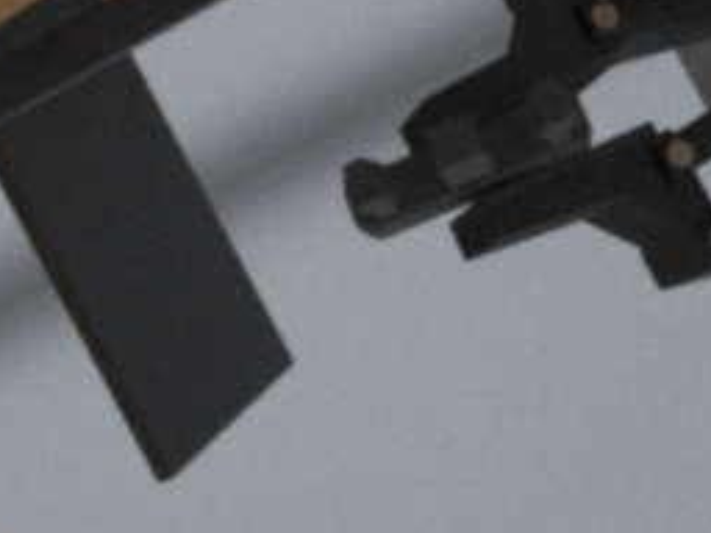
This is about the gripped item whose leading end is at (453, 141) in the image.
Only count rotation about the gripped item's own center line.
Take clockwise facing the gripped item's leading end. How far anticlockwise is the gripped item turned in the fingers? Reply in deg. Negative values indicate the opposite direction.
-4

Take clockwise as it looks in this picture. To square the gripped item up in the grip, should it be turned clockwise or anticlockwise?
Anticlockwise

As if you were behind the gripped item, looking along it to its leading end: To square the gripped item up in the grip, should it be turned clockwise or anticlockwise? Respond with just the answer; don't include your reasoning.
Clockwise
